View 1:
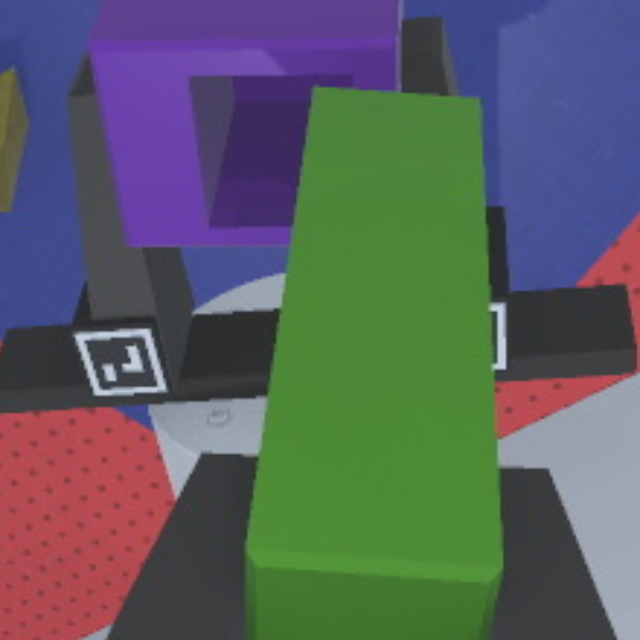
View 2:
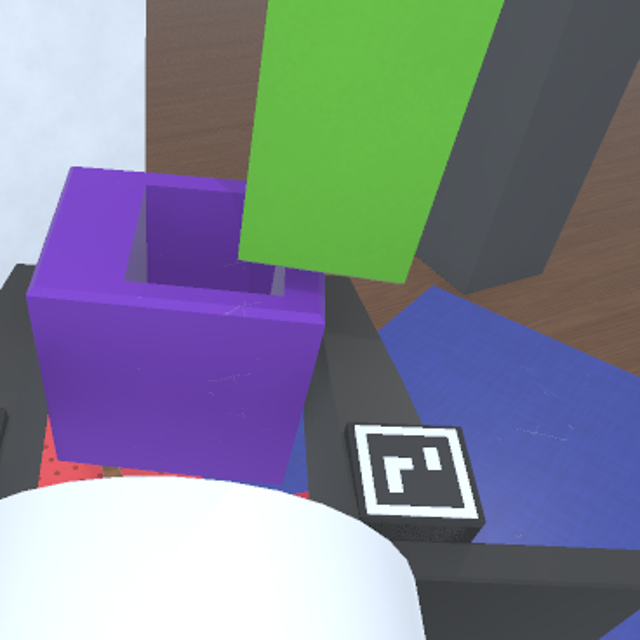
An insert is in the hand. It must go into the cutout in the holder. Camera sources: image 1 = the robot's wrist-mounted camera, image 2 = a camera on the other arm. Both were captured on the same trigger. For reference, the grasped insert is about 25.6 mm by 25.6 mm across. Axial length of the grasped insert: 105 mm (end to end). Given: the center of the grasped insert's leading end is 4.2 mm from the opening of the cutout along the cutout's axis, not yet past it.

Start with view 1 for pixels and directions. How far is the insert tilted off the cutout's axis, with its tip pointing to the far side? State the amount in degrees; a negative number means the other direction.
2
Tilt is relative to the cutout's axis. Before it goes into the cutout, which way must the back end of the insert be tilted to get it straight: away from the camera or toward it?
The back end must be tilted 2° away from the camera.
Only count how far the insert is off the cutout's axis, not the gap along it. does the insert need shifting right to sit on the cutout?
no
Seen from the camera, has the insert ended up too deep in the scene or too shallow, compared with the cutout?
Too shallow
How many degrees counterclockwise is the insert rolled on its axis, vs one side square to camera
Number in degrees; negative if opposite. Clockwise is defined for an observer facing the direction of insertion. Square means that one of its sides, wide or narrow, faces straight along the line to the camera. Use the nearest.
-2
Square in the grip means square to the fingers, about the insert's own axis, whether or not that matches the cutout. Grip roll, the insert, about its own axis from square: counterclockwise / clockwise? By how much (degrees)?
clockwise, 2 degrees
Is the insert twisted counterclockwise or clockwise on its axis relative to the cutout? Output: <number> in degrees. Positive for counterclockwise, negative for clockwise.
-5
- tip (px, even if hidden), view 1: (390, 169)
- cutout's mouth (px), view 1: (276, 155)
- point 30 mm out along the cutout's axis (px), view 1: (260, 259)
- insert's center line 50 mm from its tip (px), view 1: (381, 350)
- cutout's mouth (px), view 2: (210, 236)
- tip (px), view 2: (324, 227)
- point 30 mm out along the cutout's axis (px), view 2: (223, 66)
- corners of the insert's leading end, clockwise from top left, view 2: (263, 179), (395, 197), (394, 283), (245, 261)
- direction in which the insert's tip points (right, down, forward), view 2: [-0.02, 0.64, 0.77]
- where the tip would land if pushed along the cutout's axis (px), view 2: (319, 247)
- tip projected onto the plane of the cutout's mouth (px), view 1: (391, 155)
